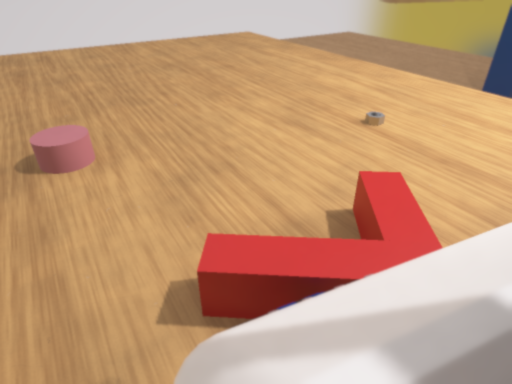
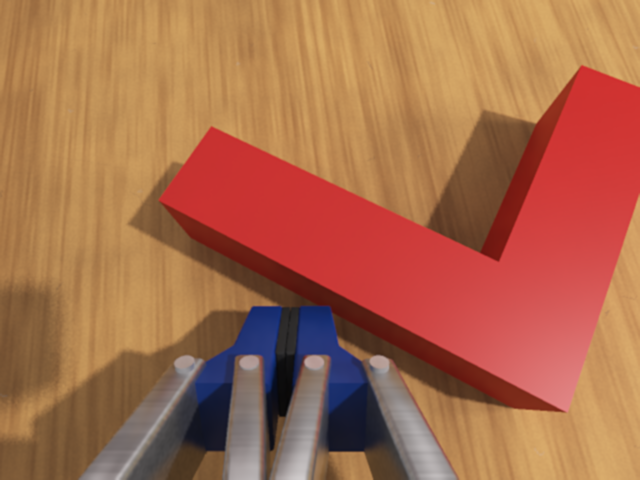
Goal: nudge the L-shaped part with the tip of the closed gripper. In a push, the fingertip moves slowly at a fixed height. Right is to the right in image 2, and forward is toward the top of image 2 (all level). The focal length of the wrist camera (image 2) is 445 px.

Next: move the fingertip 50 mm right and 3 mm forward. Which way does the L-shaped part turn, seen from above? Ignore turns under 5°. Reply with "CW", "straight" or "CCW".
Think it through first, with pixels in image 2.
The push goes from (292, 336) to (456, 326).
In image 2, it goes mostly right.
The center of mass is at (441, 241).
The push's line passes below the center of mass.
Pushing right, below the center of mass, turns it counterclockwise.
Answer: CCW

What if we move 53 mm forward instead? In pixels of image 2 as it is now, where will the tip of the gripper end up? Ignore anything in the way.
(295, 180)
